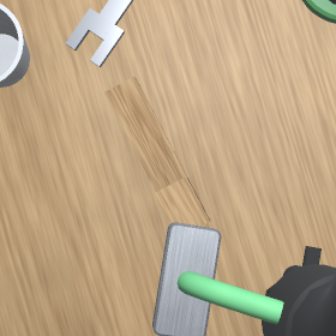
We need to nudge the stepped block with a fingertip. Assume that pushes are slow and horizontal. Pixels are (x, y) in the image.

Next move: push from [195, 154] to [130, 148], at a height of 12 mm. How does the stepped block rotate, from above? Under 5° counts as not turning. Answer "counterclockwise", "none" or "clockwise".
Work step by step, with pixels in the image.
In the image, it goes mostly left.
The center of mass is at [166, 175].
The push's line passes above the center of mass.
Pushing left, above the center of mass, turns it counterclockwise.
Answer: counterclockwise
